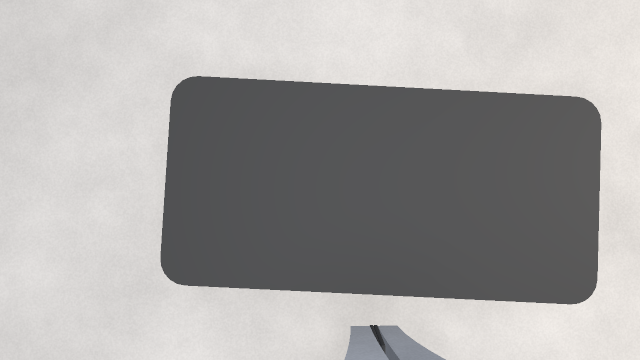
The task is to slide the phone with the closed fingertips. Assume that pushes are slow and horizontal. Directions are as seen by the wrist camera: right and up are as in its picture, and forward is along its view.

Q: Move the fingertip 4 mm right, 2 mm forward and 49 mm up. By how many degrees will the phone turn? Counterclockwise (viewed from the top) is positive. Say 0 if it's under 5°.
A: 0
